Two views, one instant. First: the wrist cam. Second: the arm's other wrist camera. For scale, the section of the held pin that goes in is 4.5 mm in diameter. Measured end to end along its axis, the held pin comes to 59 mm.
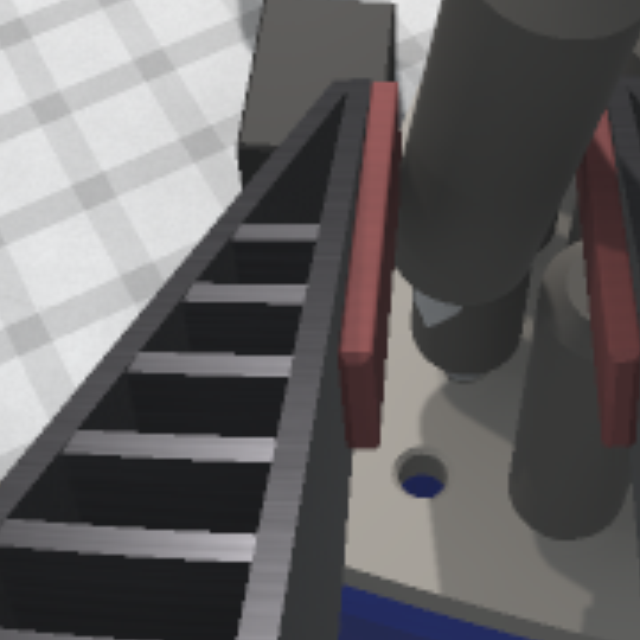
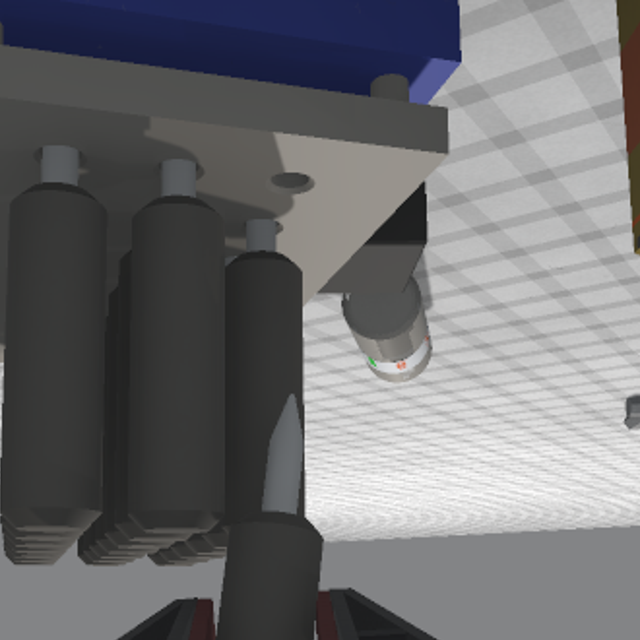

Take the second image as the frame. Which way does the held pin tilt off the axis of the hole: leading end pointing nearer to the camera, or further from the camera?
further
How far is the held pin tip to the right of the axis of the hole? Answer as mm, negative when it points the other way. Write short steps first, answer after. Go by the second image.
Leading end at x=292, y=395, hole at x=290, y=183
Gap along the axis ≈ 28.6 mm
Pushed straight in, it lands at x=289, y=192
Its miss has a component of 0.6 px to the left
Scale that way ≈ 7.32 px/mm
Offset = 0.6 / 7.32 = 0.1 mm
Final answer: -0.1
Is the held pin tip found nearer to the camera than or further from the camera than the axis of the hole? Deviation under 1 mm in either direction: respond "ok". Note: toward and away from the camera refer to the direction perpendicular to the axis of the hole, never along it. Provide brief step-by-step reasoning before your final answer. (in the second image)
The second image: leading end at x=292, y=395, hole at x=290, y=183
The first image: leading end at x=429, y=323, hole at x=423, y=473
Let g be the gap along the axis, d the offset away from the second image's camera, and s the offset to the right in the second image
s ≈ -0.1 mm
In the second image it looks 27.0 mm out along the axis: 0.9 g + 0.43 d = 27.0
In the first image it looks 13.9 mm out along the axis: 0.4 g + 0.92 d - 0.02 s = 13.9
Solving: g = 28.8 mm, d = 2.6 mm
Final answer: further
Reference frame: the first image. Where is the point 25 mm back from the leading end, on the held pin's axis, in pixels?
x=472, y=203
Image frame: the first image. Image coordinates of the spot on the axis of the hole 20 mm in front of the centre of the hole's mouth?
x=426, y=391
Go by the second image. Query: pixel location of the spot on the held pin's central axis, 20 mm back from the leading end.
x=275, y=541
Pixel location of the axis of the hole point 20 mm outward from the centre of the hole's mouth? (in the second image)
x=292, y=326
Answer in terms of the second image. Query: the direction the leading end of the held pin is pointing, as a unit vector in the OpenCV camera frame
[0.11, -0.95, 0.28]
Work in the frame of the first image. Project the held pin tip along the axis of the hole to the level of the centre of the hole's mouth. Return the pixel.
x=424, y=451
